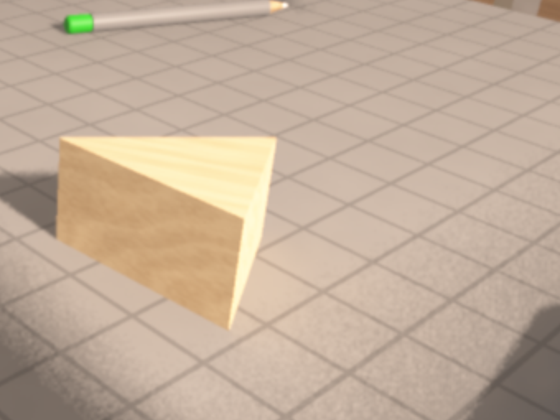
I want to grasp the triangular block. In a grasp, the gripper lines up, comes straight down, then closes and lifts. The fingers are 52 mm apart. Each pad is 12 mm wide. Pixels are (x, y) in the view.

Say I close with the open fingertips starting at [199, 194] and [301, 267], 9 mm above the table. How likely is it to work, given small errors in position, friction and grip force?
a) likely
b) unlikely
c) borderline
c
